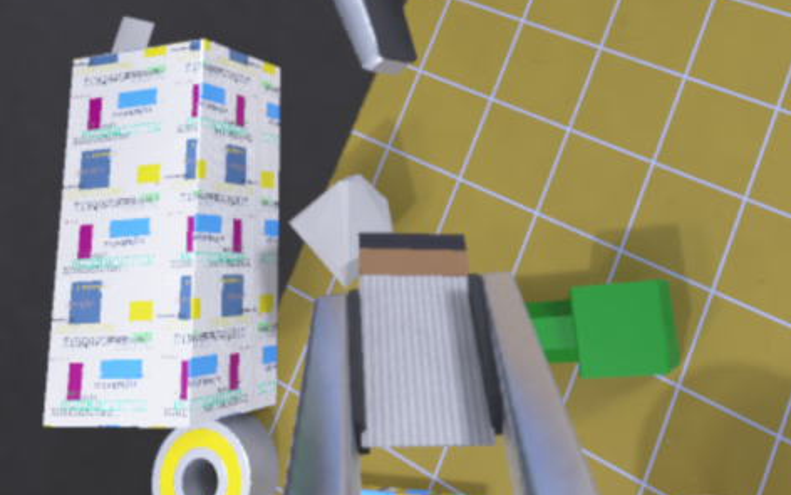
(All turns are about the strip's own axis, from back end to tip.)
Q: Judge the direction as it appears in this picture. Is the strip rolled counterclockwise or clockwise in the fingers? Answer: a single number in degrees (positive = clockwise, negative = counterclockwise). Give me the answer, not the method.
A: 11
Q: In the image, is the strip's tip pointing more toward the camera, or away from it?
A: away
